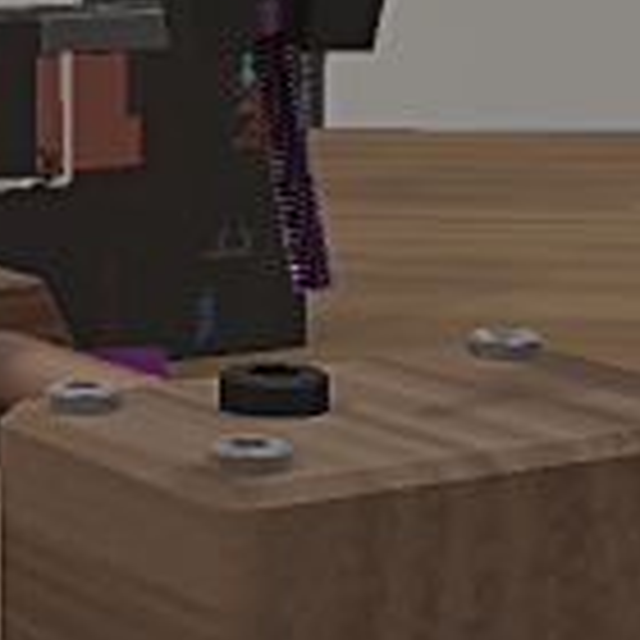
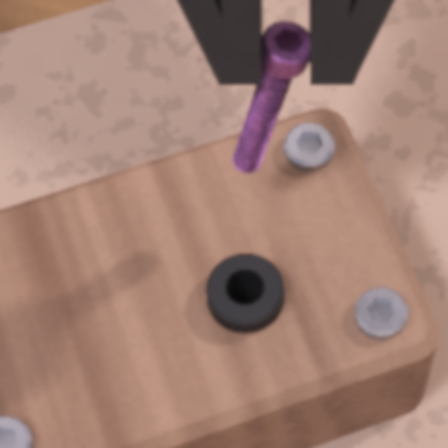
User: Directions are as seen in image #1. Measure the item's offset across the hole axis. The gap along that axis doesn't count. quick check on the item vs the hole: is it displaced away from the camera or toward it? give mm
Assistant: toward the camera, 9.9 mm
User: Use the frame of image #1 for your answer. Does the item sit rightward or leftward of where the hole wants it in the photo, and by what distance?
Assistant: Rightward, 2.7 mm
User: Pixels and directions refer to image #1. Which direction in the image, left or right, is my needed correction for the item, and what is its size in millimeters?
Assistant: Left, 2.7 mm
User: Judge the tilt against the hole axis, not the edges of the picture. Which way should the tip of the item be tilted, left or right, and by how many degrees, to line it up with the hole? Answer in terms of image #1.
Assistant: Left, 11 degrees
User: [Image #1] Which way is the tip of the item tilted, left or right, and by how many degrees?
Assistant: Right, 11 degrees
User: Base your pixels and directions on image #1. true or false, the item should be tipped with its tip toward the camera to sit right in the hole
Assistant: true
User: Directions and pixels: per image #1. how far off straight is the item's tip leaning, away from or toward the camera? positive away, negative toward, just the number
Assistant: +4°
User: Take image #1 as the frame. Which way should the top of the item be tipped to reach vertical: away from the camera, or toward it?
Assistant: away
